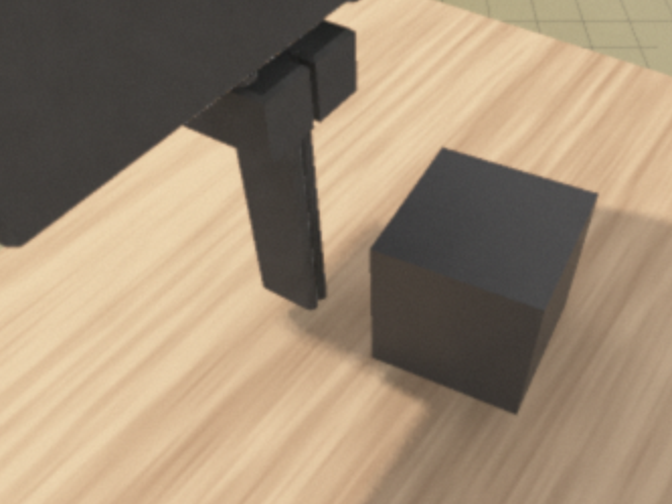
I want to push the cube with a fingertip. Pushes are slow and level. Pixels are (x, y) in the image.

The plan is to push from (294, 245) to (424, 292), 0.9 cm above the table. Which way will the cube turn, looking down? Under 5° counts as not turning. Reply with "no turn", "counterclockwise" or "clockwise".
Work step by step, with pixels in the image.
In the image, it goes mostly right.
The center of mass is at (479, 280). Projected to the push's height, it's at (474, 310).
The push's line passes through the center of mass.
Pushing right, through the center of mass, slides it with almost no turn.
Answer: no turn
